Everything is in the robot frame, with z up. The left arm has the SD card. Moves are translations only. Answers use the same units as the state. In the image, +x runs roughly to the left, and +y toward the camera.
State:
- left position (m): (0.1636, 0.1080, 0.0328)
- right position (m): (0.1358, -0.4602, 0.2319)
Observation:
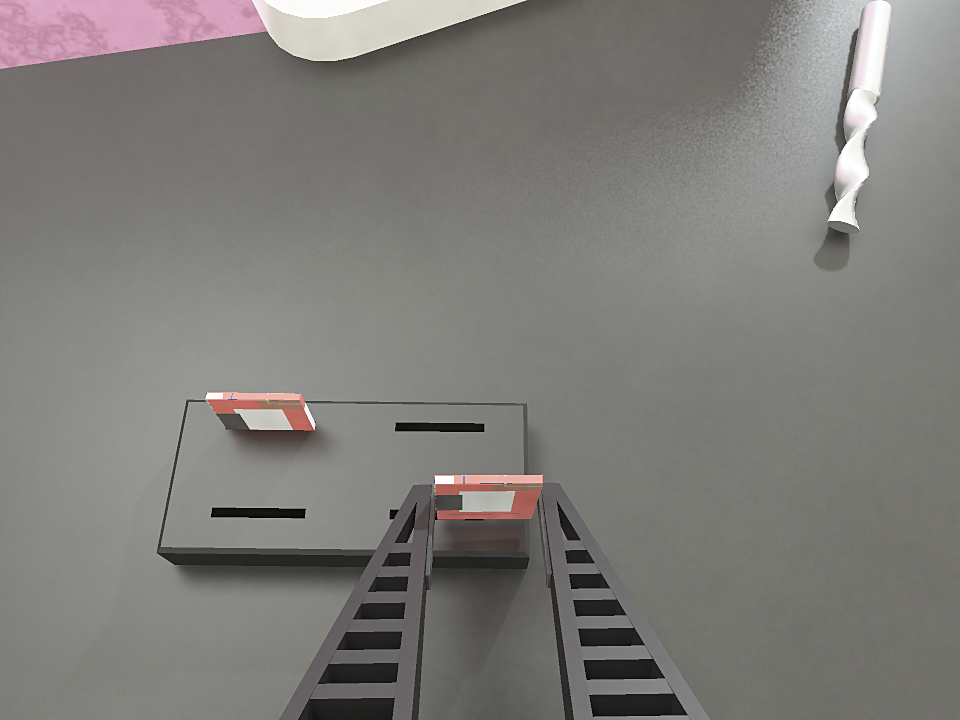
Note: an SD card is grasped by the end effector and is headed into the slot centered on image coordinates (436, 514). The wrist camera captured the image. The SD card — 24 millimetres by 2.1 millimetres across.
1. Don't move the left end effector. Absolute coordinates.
(0.1636, 0.1080, 0.0328)
